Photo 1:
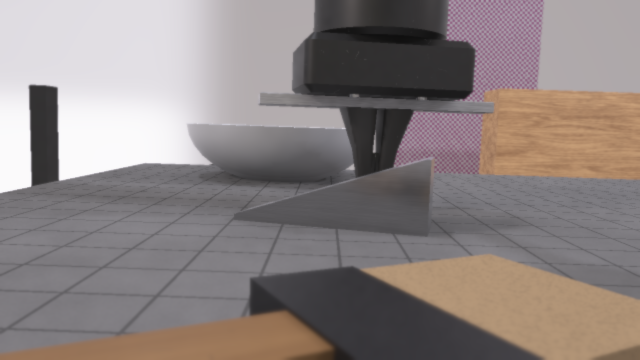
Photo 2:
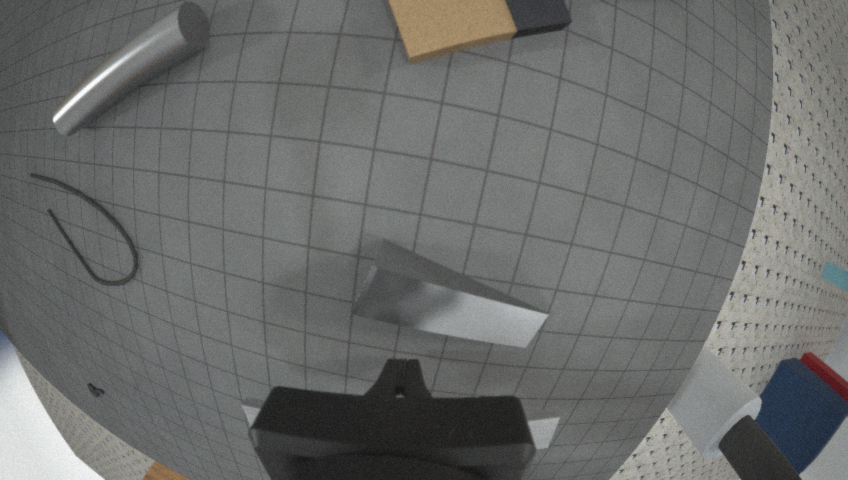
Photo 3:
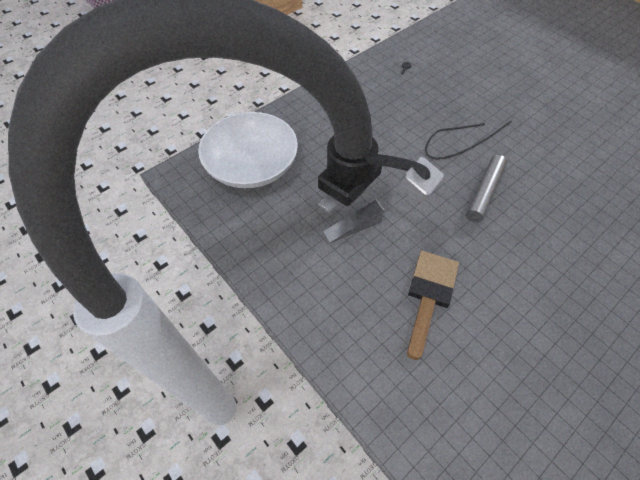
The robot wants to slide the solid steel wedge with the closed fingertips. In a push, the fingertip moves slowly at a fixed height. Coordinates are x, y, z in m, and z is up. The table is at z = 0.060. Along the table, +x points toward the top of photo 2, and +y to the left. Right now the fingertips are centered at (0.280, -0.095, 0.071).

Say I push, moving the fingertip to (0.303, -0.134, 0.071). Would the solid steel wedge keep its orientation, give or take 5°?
No.

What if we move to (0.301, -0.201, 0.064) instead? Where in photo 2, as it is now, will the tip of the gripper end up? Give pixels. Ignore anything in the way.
(602, 314)
